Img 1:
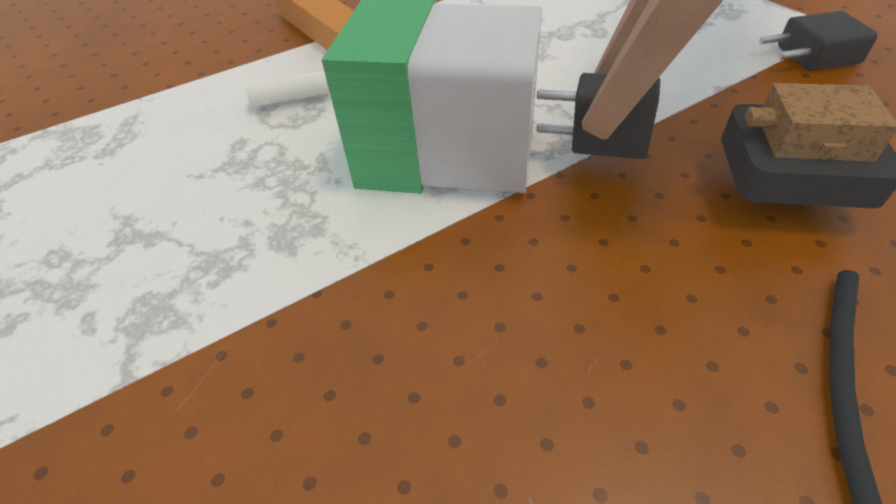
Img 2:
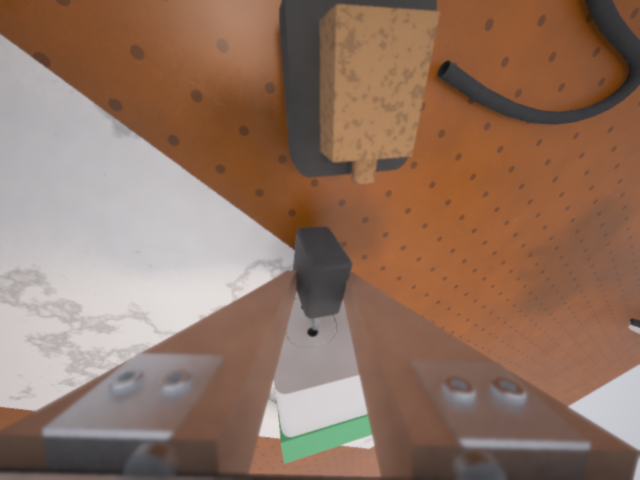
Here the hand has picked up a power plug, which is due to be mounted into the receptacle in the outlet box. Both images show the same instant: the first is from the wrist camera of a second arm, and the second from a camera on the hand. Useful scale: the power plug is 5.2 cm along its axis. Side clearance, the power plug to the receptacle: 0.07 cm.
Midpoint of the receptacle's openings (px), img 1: (533, 107)
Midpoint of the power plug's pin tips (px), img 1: (537, 111)
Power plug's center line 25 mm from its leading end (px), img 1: (591, 115)
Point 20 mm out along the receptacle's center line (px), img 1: (576, 109)
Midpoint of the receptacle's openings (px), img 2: (309, 318)
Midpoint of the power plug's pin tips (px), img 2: (310, 314)
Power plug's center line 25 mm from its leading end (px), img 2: (315, 284)
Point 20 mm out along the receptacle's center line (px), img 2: (309, 294)
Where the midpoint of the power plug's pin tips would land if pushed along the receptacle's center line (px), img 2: (310, 316)
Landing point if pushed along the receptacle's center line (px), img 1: (533, 111)
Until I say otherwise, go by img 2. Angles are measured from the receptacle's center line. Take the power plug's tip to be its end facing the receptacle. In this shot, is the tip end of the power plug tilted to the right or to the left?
It's tilted to the left.
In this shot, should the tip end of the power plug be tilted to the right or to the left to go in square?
It should be tilted to the right.
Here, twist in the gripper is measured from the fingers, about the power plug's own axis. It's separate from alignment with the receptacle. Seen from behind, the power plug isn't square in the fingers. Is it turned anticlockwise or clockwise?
anticlockwise
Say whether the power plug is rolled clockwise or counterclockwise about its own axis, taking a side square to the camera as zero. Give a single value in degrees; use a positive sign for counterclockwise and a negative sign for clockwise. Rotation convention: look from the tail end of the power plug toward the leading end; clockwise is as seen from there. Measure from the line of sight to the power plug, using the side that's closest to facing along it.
25
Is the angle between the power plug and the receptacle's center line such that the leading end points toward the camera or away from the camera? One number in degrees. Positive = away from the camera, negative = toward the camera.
2
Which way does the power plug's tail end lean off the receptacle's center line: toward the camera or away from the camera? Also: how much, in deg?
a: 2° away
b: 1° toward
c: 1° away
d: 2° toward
d
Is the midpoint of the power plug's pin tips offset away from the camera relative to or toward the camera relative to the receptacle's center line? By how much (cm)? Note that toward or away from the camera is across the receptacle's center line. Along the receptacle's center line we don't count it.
0.18 cm away
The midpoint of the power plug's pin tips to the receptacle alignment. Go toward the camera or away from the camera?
Toward
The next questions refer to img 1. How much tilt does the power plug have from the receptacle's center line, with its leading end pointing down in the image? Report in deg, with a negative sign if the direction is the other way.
-1
